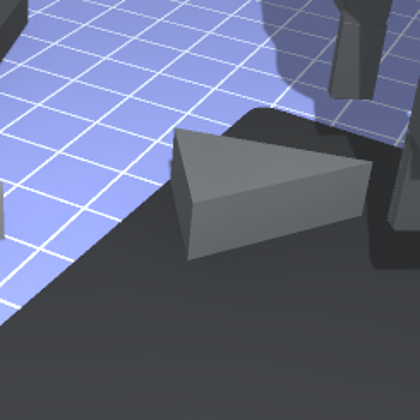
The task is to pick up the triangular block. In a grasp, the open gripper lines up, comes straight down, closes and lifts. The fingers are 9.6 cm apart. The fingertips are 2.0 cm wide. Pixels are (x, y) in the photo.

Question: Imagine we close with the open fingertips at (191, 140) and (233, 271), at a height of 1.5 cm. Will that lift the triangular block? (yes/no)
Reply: yes
